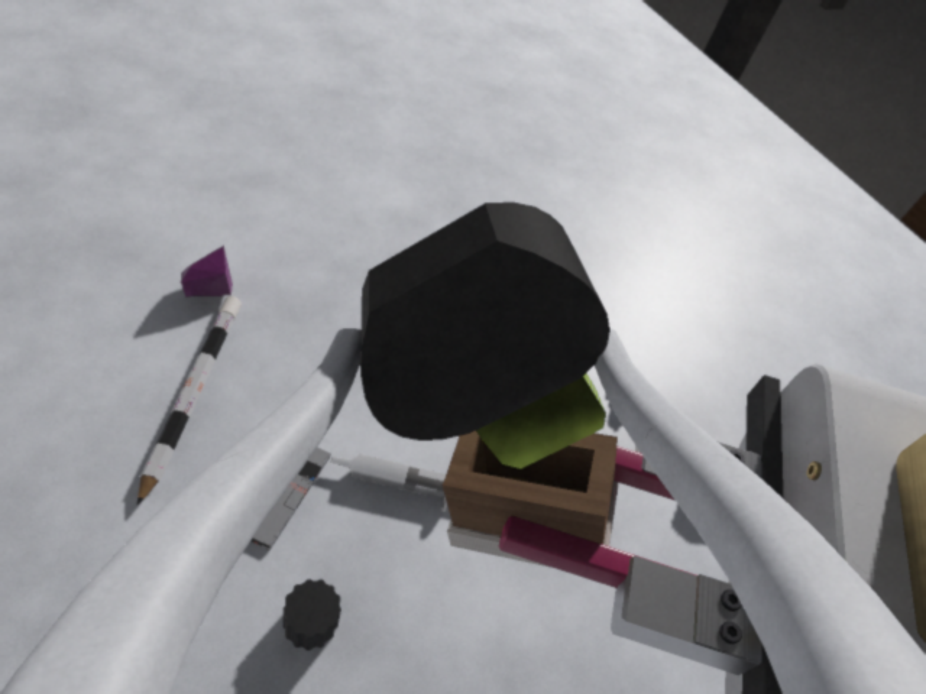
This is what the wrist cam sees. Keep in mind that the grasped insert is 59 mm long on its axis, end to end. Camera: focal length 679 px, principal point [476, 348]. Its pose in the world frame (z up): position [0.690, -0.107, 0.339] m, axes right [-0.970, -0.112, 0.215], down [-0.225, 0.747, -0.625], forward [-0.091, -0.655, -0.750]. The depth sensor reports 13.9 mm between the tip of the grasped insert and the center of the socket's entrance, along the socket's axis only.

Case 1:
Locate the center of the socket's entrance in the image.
[531, 460]

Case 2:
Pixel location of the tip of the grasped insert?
[558, 437]

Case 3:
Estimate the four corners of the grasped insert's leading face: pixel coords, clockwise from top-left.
[515, 446], [595, 406], [603, 428], [520, 468]

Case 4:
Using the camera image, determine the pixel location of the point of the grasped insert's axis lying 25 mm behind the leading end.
[510, 371]

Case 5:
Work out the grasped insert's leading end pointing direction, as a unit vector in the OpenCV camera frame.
[0.48, 0.66, 0.58]

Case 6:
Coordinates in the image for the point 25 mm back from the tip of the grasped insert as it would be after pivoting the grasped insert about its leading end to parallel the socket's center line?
[557, 370]

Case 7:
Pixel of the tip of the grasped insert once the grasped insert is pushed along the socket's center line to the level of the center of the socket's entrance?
[558, 468]

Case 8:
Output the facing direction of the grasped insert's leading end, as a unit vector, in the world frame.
[-0.67, 0.06, -0.74]

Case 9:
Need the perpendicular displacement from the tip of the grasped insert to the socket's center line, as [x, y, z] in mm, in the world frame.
[6.7, -2.0, -2.2]

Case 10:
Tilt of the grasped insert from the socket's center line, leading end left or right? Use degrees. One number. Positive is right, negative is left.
24

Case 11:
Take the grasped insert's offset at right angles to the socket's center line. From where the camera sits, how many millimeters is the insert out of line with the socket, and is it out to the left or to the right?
6.8 mm, to the right

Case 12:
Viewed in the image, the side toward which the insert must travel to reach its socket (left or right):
Left

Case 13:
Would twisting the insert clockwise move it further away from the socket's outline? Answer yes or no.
No

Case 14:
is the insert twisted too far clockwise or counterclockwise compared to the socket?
counterclockwise

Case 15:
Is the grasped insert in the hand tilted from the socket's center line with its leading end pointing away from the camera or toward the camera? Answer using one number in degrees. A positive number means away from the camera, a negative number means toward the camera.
-6

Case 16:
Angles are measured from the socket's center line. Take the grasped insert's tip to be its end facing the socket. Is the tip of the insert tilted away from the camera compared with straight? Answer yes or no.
no

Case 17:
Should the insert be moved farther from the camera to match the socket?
Yes

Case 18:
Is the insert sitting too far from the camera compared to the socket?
No

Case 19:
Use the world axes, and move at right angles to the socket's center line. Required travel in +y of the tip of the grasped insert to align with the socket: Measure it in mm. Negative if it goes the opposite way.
-2.0

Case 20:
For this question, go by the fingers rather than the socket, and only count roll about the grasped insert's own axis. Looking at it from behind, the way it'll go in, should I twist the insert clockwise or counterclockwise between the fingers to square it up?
clockwise

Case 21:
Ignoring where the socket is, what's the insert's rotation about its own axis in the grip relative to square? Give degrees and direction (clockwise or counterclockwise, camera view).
9° counterclockwise

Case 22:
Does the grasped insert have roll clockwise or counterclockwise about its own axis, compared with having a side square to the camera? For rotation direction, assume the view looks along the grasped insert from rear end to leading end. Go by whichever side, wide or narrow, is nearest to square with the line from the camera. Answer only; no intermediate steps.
Clockwise
